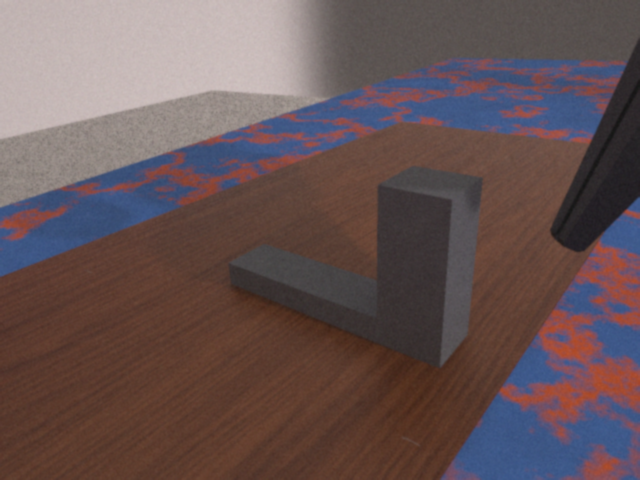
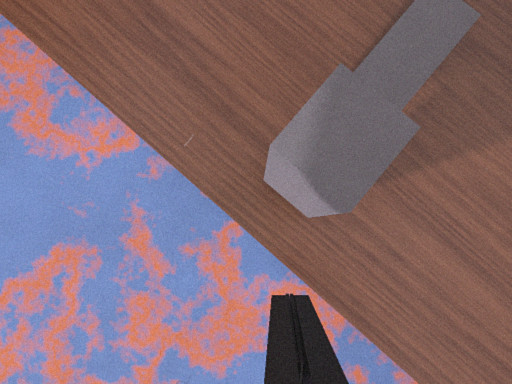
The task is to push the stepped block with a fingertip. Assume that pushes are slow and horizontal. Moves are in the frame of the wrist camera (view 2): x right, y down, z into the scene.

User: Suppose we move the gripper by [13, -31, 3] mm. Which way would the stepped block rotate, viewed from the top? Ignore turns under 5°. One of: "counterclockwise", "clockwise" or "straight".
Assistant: straight

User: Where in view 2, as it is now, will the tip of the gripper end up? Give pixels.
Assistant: [330, 197]

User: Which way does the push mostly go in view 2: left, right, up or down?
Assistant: up

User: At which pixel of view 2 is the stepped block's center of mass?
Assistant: [348, 126]

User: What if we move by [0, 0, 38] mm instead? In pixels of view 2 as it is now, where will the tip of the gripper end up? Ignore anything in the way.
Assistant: [280, 273]

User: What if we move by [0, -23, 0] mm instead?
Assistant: [288, 226]

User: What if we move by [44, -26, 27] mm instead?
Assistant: [398, 210]

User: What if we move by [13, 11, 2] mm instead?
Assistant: [332, 336]

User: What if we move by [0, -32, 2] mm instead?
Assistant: [288, 194]

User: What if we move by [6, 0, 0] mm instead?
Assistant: [307, 303]

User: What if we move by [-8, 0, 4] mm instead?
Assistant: [262, 299]

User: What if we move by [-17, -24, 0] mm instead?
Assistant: [232, 221]
